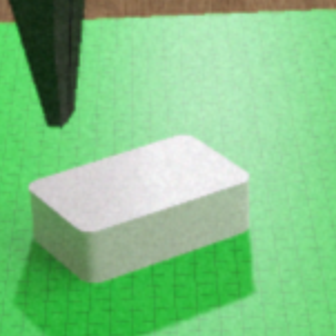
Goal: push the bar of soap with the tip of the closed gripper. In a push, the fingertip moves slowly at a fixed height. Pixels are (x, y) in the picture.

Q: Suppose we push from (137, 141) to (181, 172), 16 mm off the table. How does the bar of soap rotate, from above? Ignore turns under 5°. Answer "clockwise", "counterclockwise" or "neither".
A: clockwise
